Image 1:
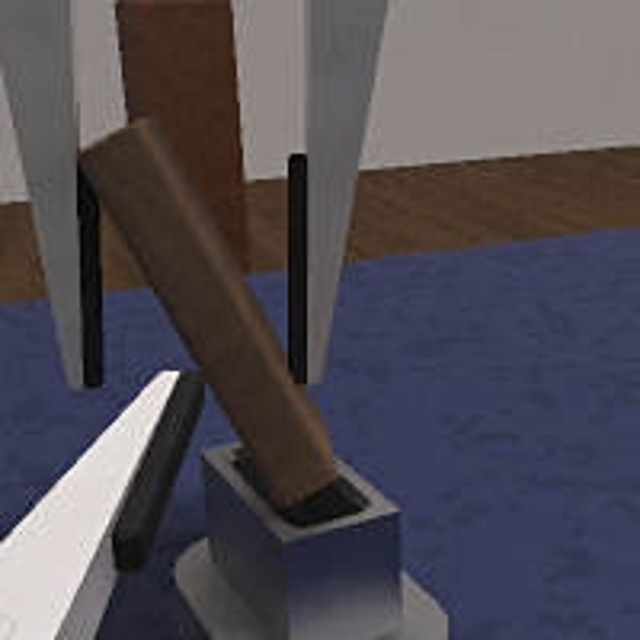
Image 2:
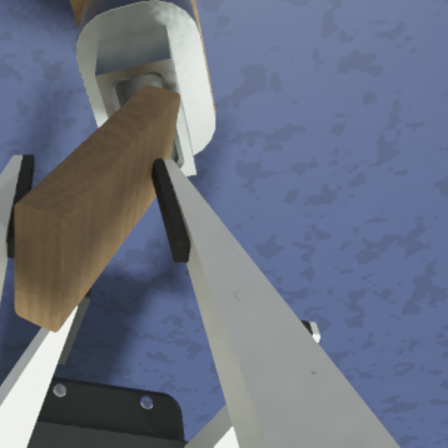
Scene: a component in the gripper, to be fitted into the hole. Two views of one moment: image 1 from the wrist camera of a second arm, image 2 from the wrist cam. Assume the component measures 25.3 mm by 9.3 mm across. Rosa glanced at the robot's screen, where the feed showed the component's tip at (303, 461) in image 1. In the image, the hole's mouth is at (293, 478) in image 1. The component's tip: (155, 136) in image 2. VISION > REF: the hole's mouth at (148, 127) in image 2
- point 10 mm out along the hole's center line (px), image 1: (289, 416)
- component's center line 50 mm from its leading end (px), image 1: (128, 152)
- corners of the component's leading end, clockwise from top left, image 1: (272, 446), (324, 419), (340, 479), (279, 511)
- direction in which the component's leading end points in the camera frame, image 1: [0.44, 0.85, 0.31]
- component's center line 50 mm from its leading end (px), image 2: (46, 261)
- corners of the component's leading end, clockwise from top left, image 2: (143, 82), (182, 93), (165, 185), (131, 174)
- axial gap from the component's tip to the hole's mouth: 2.8 mm
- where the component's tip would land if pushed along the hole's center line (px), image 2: (154, 129)
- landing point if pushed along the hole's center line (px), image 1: (304, 479)

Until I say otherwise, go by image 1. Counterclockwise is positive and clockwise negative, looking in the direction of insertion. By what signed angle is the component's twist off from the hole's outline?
-19°

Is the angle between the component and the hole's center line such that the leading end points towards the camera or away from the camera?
towards

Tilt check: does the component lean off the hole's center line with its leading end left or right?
right

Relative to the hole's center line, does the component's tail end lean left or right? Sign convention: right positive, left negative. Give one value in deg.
-24

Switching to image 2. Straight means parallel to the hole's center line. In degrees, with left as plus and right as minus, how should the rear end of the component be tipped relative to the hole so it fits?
-23°

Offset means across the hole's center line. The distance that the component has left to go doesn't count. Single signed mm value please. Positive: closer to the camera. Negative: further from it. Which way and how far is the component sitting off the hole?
-0.7

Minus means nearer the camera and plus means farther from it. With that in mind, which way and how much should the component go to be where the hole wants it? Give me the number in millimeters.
-0.7 mm

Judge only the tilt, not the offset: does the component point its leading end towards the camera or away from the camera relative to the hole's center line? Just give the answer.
away

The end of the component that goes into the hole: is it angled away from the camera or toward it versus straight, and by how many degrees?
Away from the camera, 9°
